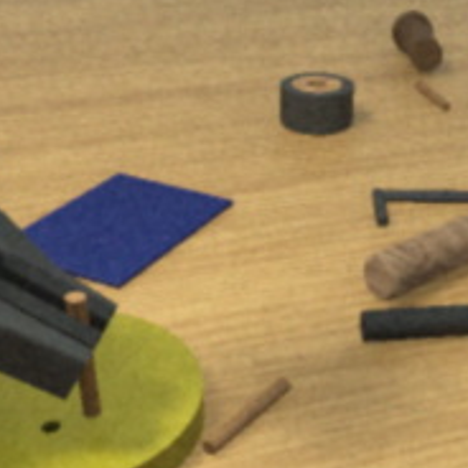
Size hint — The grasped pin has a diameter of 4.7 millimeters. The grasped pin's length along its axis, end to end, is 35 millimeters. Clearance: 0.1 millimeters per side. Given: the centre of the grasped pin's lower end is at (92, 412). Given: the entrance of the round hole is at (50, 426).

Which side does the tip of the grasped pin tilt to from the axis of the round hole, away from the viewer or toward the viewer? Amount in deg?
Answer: 1° away
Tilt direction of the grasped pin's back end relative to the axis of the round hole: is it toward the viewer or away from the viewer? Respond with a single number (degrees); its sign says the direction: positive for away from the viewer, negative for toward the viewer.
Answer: -1
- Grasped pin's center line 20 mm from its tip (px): (82, 348)
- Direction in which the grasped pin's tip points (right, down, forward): [-0.02, 0.83, 0.56]
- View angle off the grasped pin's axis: 52°
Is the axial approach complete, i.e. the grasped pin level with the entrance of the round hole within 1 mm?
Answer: No
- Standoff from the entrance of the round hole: 3.6 mm
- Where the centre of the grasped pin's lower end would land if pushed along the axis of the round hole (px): (93, 423)
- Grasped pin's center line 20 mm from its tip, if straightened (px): (83, 348)
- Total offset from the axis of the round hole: 10.9 mm
